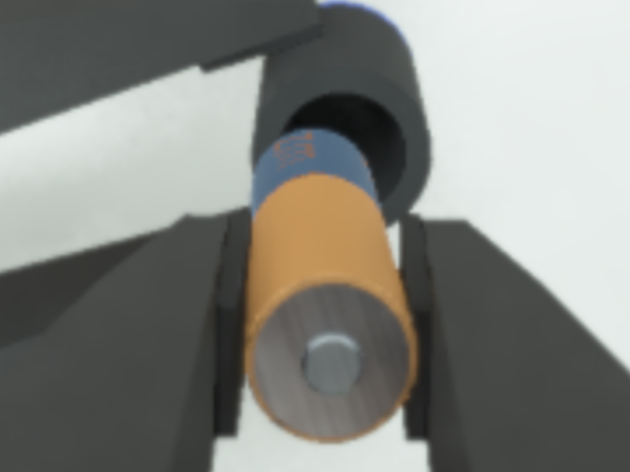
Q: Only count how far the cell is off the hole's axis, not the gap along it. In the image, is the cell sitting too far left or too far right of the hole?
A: Left
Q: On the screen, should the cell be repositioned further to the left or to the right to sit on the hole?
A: It should be repositioned further to the right.
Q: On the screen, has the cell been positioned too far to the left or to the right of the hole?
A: It has been positioned too far to the left.
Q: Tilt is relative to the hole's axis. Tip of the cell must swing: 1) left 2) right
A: 2
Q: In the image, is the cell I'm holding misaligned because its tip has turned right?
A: No
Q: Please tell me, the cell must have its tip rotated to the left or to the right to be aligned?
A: To the right.
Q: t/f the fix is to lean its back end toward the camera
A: false
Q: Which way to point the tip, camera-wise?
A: Toward the camera.
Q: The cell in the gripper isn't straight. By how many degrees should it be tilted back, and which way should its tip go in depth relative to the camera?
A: 6°, tip toward the camera
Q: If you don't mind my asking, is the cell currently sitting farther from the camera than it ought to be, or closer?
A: closer
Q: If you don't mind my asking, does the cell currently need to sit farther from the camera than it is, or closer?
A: farther
